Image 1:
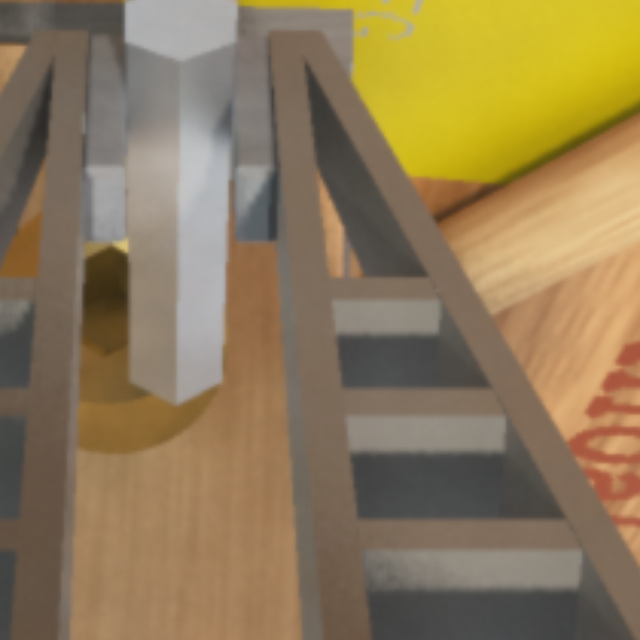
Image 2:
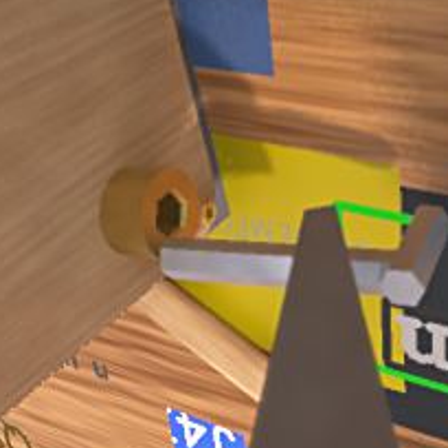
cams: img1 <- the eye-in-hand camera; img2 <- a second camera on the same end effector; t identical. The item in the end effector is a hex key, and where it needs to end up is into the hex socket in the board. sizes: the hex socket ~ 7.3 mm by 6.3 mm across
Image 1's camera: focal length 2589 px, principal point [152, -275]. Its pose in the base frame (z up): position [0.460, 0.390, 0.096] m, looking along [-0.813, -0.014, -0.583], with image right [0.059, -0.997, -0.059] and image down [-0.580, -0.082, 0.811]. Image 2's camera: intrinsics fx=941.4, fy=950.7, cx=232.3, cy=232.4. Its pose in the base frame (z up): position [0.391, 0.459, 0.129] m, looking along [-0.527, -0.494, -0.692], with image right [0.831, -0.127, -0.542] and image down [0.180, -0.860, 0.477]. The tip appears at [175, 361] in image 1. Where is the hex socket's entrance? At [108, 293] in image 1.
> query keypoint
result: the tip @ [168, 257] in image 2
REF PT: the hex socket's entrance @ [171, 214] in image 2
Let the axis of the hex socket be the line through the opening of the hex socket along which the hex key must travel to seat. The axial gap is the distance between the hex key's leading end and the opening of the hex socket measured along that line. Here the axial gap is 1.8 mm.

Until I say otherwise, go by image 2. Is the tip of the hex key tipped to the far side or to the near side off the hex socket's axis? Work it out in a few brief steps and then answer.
If it were straight, the hex key would be seen about 51° from end-on
It's seen about 59° from end-on
Its back end leans 59 - 51 = 8° to the far side, so its tip points to the near side
So: Near side
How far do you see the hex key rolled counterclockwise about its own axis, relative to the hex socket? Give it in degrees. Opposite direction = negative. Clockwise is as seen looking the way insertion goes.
4
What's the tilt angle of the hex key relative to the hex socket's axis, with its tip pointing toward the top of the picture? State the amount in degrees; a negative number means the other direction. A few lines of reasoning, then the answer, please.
Tip at [168, 257]
30 mm back along its center line: [347, 270]
If it were straight, that would be at [333, 277]
The difference has a component of 8.6 px toward the top of the picture
At about 7.1 px/mm, that's 8.6 / 7.1 = 1.2 mm
Its back end leans asin(1.2 / 30) = 2° that way, so its tip points toward the bottom of the picture
So: -2
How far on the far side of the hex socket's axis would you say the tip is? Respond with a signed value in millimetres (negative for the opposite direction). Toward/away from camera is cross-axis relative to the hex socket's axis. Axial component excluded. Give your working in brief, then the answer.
Image 2: tip at [168, 257], hex socket at [171, 214]
Image 1: tip at [175, 361], hex socket at [108, 293]
Let g be the gap along the axis, d the offset away from image 2's camera, and s the offset downward in image 2
s ≈ 6.8 mm
In image 2 it looks 0.1 mm out along the axis: 0.77 g + 0.63 d - 0.02 s = 0.1
In image 1 it looks 3.4 mm across the axis (right is positive): 0.72 d + 0.7 s = 3.4
Solving: g = 1.9 mm, d = -1.9 mm
So: -1.9
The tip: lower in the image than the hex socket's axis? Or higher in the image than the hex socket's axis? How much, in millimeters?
6.8 mm lower
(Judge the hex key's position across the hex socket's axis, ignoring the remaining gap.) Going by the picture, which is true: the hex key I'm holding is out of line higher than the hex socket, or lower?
lower
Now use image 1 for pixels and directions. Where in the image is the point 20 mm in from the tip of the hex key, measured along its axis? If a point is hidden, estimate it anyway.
[178, 179]
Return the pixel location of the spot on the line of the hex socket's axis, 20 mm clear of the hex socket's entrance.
[84, 153]
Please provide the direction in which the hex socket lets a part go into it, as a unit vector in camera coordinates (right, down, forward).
[0.06, 0.59, 0.81]
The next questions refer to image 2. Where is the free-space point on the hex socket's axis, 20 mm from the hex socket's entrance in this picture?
[275, 223]
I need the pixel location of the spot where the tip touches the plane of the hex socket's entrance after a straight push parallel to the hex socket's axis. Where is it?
[159, 256]
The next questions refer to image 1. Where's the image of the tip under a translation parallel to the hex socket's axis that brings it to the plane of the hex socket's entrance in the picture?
[177, 372]
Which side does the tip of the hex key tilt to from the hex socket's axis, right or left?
Left
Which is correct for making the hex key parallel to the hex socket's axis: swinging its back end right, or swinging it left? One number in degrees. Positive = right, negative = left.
-4
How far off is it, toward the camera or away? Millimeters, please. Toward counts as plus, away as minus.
+6.1 mm
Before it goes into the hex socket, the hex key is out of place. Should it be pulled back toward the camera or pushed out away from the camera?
Pushed out
